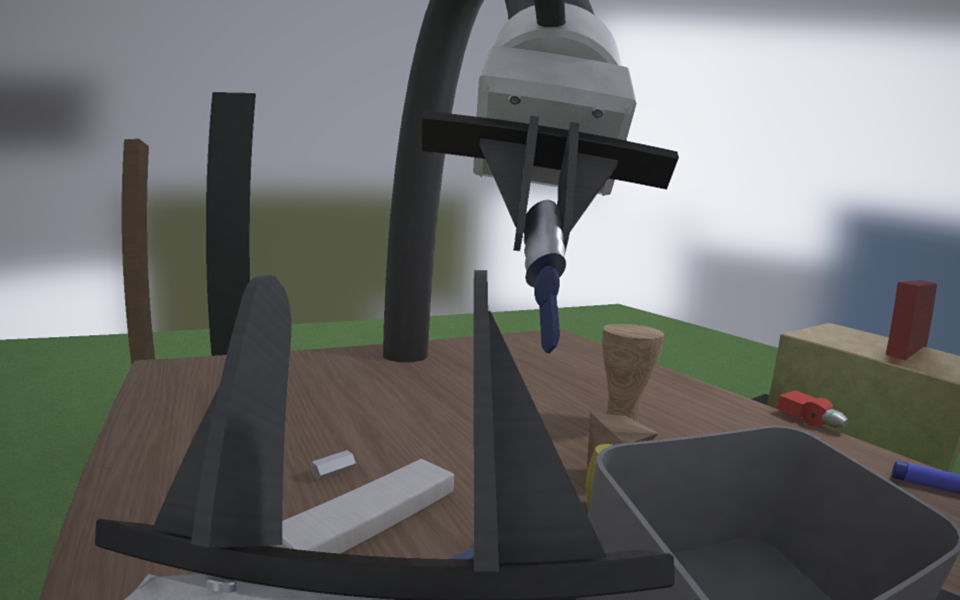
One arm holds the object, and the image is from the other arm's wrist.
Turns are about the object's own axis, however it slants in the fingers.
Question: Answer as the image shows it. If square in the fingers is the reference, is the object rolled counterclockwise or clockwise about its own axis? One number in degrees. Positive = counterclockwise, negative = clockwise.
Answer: -18.9

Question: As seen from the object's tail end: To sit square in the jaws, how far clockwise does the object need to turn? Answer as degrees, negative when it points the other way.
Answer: 18.9
